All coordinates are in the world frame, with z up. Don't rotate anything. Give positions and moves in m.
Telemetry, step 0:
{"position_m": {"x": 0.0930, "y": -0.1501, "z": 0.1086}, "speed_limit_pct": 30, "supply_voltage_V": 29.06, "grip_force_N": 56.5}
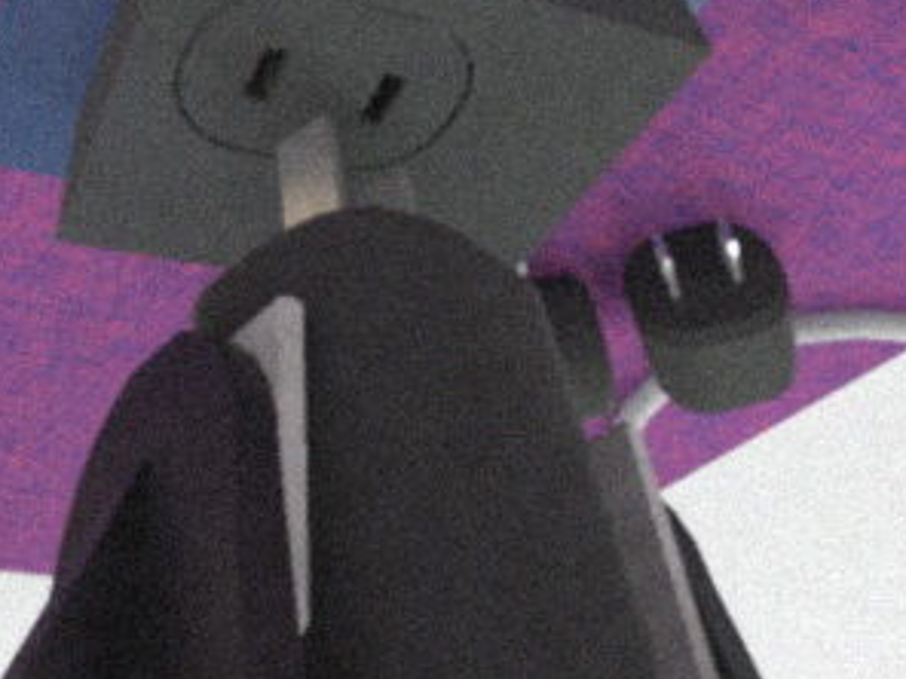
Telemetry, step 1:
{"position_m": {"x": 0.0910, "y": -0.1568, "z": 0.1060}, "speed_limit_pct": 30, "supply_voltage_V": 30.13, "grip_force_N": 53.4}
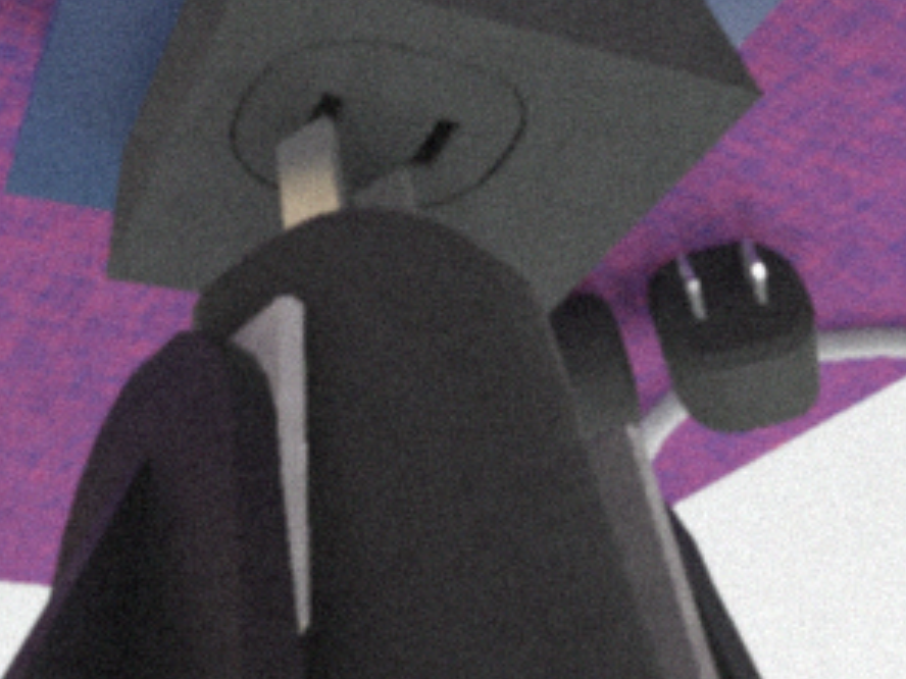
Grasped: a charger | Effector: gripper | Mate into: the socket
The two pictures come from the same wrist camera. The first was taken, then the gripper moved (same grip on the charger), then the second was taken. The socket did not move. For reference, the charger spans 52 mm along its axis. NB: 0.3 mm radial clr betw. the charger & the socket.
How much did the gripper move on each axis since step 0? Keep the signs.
{"x": -0.0020, "y": -0.0067, "z": -0.0026}
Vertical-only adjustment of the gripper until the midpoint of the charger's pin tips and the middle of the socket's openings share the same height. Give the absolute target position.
{"x": 0.0910, "y": -0.1568, "z": 0.1054}
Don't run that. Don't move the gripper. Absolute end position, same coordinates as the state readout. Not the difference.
{"x": 0.0910, "y": -0.1568, "z": 0.1060}
